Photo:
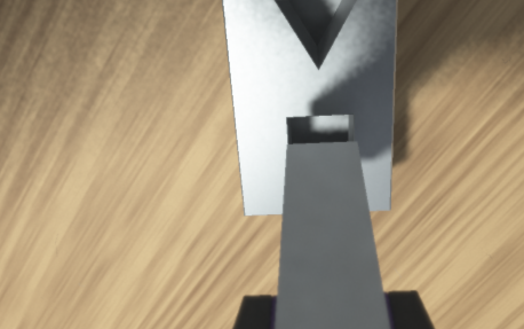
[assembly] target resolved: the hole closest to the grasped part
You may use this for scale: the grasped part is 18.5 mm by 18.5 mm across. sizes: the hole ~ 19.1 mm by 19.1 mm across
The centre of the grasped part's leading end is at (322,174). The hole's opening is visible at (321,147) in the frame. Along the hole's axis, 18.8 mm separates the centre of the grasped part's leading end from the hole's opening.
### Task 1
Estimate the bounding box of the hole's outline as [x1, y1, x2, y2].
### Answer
[286, 114, 353, 177]
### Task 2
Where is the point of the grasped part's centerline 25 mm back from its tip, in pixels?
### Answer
(325,221)
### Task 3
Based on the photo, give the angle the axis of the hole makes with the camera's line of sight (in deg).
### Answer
24
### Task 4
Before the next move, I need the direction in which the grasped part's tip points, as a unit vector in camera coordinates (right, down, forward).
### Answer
[0.03, -0.52, 0.86]
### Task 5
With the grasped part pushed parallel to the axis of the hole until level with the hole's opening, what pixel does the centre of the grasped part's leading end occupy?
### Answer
(321,146)
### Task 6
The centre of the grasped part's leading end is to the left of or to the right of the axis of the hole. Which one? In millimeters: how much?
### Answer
0 mm
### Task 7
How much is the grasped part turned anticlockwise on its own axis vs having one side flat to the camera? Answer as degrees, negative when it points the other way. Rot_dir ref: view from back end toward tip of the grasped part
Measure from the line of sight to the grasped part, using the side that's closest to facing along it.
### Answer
-1
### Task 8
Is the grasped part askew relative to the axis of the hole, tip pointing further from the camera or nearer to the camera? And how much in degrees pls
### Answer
0°
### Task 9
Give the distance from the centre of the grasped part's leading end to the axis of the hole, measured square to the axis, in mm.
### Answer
0
